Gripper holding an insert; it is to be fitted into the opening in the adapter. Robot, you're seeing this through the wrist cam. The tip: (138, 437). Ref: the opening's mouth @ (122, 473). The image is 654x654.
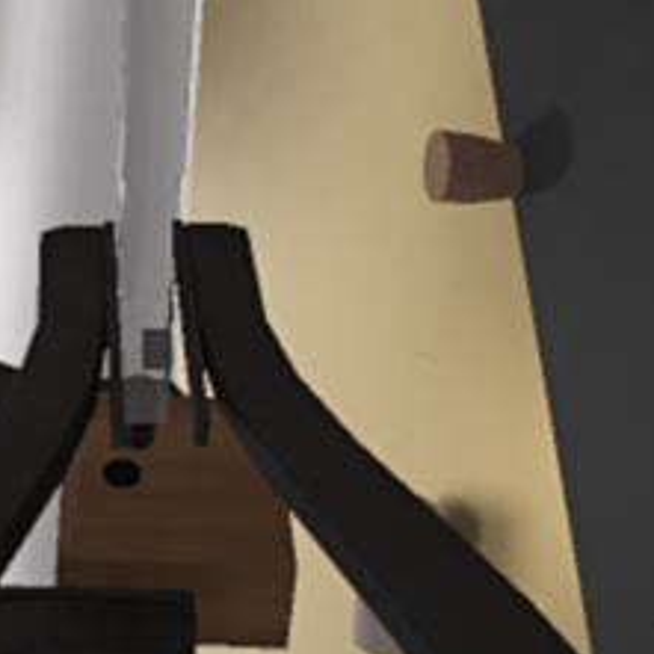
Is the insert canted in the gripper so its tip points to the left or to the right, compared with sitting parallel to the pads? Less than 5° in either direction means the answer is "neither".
neither
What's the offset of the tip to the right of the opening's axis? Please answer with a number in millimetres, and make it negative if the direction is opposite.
+1.9
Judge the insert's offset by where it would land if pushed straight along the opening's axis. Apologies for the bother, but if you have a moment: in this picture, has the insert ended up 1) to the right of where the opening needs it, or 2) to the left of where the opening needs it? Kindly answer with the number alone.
1
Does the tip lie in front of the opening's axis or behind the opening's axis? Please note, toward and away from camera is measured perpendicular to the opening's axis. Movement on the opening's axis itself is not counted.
in front
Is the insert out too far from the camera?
No
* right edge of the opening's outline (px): (141, 474)
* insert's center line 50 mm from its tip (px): (154, 101)
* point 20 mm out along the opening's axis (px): (127, 356)
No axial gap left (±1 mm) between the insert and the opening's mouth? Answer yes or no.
no
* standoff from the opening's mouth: 9.5 mm
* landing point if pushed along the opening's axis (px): (135, 491)
